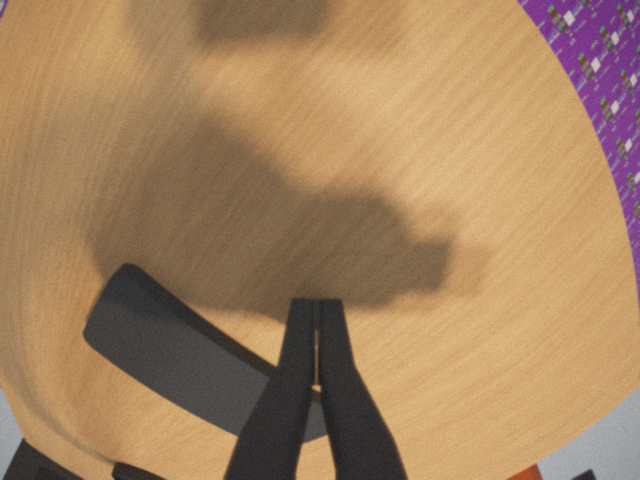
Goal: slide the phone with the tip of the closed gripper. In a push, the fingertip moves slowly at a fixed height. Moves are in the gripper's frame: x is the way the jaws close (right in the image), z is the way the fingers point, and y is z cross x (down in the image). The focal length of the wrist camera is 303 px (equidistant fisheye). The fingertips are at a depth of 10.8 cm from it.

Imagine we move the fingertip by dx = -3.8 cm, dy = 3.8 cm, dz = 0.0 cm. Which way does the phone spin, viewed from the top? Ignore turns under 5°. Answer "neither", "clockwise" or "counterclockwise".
neither
